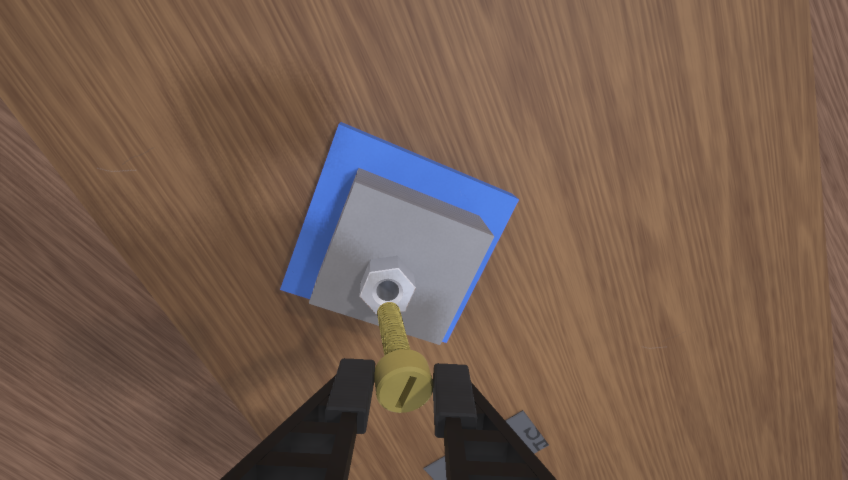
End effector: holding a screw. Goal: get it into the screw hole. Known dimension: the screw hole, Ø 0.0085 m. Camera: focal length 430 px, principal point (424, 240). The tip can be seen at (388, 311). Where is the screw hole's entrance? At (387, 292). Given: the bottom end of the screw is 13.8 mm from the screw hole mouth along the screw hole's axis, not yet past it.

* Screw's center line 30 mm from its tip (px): (400, 369)
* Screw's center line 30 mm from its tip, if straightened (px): (390, 365)
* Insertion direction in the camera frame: [-0.09, -0.35, 0.93]
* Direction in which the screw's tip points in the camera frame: [-0.19, -0.39, 0.90]
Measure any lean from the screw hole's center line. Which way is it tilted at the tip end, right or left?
left
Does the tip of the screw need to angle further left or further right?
Further right
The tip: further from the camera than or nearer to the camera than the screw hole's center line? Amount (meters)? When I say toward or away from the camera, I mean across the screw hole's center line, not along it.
0.0000 m
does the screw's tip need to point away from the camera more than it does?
yes
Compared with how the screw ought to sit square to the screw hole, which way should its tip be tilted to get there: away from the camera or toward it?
Away from the camera
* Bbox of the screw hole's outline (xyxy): [376, 282, 399, 302]
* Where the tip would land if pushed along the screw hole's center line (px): (387, 292)
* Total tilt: 6°
